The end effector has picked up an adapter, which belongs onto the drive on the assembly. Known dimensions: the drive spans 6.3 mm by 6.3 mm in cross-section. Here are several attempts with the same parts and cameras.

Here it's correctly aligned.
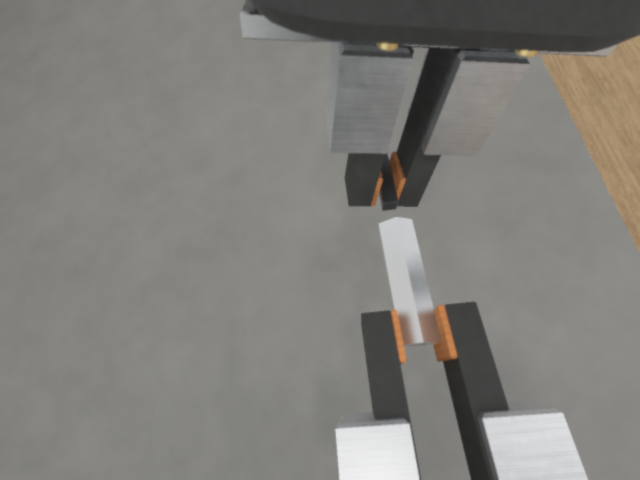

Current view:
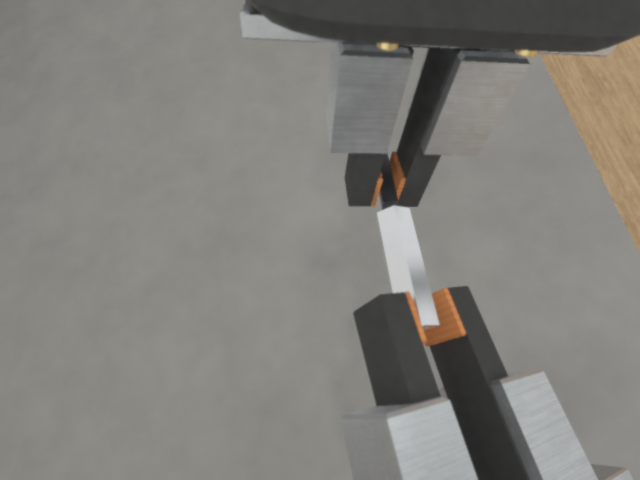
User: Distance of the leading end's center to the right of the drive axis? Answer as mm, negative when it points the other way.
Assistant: 0.1

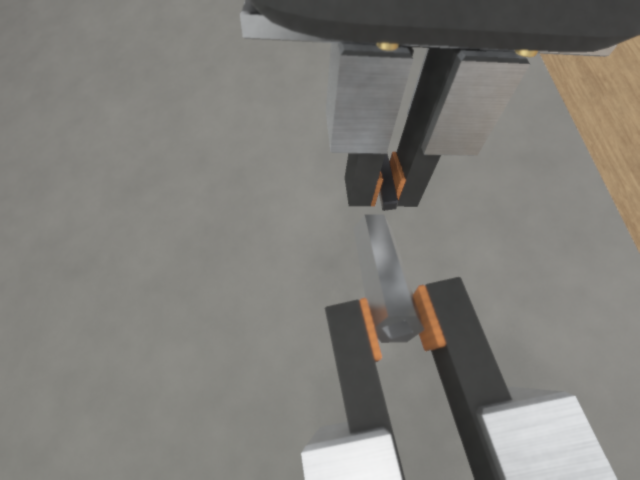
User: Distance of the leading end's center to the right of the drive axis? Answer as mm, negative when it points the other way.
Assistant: -8.5
